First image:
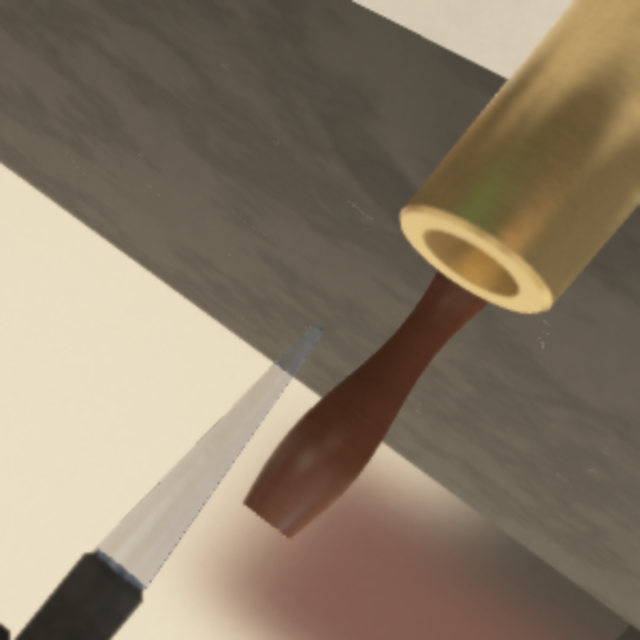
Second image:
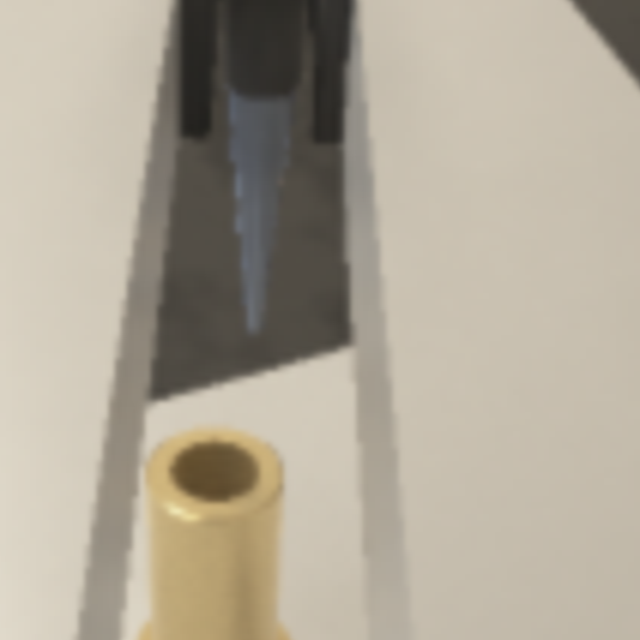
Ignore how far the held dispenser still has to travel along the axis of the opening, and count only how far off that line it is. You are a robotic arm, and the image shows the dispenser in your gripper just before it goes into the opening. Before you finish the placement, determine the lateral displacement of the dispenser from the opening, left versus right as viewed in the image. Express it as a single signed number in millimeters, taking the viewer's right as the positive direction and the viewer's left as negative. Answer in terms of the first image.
-6.7 mm
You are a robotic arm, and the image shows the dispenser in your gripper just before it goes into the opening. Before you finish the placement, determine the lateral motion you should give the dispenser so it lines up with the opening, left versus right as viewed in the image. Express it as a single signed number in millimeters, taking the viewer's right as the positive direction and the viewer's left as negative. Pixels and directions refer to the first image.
+6.7 mm
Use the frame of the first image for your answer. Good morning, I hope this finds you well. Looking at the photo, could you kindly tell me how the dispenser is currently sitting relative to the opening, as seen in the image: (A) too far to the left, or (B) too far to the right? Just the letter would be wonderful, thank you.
A
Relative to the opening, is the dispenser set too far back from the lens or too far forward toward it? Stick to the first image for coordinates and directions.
Too far back from the lens, 11.3 mm.
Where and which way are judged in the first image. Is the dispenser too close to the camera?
No.
